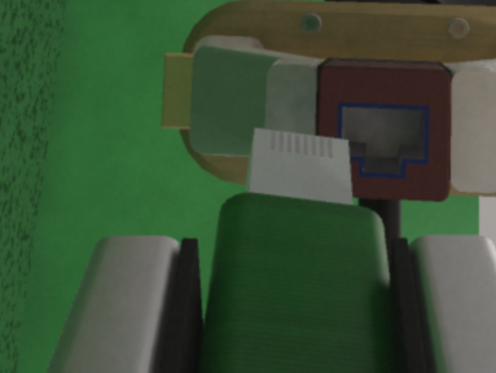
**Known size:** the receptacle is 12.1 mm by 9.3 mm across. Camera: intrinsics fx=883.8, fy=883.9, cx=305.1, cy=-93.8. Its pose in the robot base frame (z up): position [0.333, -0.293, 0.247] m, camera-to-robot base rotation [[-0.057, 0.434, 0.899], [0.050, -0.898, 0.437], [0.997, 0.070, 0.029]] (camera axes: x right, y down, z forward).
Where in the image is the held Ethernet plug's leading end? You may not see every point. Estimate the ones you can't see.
(297, 154)
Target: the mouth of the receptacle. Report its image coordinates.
(382, 133)
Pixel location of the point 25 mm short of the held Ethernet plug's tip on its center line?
(295, 320)
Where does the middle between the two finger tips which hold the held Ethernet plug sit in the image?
(295, 312)
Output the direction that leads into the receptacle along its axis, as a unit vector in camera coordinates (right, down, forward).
[0.09, 0.12, 0.99]
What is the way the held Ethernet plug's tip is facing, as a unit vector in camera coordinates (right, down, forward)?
[0.00, -0.39, 0.92]
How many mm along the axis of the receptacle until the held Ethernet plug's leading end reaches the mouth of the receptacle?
Can't tell exactly when looking along the axis: roughly 18 to 33 mm. A side view would settle it.
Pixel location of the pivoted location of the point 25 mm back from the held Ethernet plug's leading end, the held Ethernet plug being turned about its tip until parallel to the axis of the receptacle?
(272, 194)
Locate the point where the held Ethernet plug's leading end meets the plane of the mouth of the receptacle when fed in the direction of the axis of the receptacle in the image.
(311, 131)
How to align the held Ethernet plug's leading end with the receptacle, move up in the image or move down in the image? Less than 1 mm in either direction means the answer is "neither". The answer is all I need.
neither
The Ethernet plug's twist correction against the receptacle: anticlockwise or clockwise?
The twist correction is anticlockwise.
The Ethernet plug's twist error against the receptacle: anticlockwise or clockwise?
The twist error is clockwise.
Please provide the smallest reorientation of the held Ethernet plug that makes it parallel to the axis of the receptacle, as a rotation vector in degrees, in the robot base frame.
[6, -5, -30]
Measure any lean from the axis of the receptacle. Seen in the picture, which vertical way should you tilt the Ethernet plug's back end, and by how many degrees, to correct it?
Up, 30°
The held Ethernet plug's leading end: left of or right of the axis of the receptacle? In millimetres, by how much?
left, 11 mm
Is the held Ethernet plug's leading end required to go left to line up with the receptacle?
no
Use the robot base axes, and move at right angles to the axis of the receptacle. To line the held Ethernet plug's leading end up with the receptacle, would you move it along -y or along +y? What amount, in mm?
0 mm
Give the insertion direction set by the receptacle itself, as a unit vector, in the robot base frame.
[0.94, 0.33, 0.12]
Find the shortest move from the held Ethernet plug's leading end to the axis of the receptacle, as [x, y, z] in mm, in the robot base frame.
[-1.4, 0.1, 10.5]
